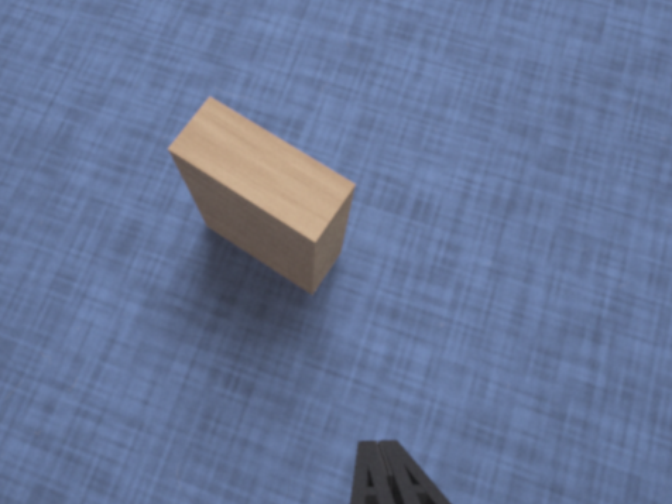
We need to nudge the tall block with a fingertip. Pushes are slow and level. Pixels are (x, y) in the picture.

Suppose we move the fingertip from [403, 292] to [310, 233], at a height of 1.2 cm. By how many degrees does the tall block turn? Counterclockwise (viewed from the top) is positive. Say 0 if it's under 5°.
9
